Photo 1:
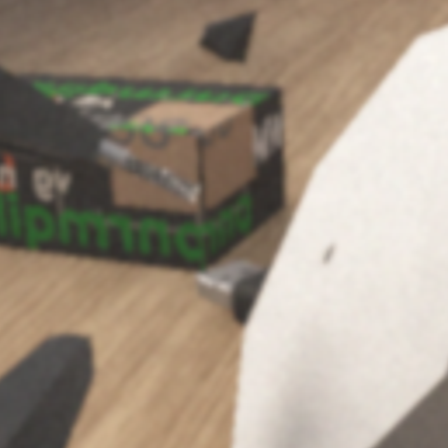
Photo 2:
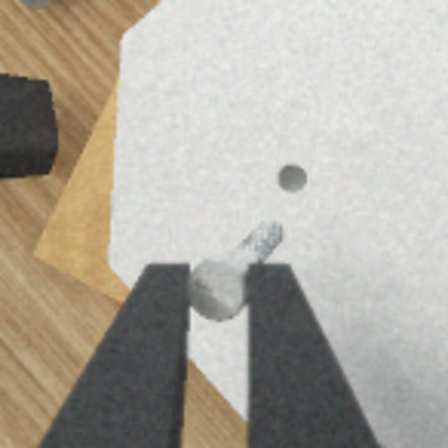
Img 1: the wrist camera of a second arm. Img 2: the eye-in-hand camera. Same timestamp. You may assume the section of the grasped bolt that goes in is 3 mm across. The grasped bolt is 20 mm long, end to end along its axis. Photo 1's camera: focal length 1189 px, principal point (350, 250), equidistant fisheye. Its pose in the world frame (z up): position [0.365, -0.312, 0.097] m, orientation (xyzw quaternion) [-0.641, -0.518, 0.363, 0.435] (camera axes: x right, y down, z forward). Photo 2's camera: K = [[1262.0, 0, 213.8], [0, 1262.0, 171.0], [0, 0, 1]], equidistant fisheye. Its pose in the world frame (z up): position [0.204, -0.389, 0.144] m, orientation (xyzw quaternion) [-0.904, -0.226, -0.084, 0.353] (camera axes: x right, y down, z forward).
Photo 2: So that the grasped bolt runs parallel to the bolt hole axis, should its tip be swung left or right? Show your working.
Tip at (270, 232)
20 mm back along its center line: (215, 292)
If it were straight, that would be at (250, 296)
The difference has a component of 35.8 px left
At about 11.25 px/mm, that's 35.8 / 11.25 = 3.2 mm
Its rear end leans asin(3.2 / 20) = 9° that way, so its tip points right
Answer: Left
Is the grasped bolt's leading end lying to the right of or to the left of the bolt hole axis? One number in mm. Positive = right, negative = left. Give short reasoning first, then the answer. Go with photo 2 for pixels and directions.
Tip at (270, 232), bolt hole at (292, 178)
Gap along the axis ≈ 21.0 mm
Pushed straight in, it lands at (286, 183)
Its miss has a component of 5.6 px left
Scale that way ≈ 8.37 px/mm
Offset = 5.6 / 8.37 = 0.7 mm
Answer: -0.7
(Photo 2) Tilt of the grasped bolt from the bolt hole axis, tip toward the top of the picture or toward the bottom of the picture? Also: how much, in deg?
0°
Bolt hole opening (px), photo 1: (328, 254)
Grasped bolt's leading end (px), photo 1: (195, 193)
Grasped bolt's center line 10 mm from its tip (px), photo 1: (128, 163)
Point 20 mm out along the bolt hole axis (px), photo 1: (204, 192)
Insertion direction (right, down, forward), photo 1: [0.84, 0.42, 0.34]
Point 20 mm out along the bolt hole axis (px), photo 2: (278, 224)
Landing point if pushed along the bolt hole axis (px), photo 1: (325, 258)
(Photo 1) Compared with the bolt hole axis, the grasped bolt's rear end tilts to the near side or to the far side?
Far side
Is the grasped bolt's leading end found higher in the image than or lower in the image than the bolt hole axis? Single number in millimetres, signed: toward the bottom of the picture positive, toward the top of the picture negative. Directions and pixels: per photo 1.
0.7
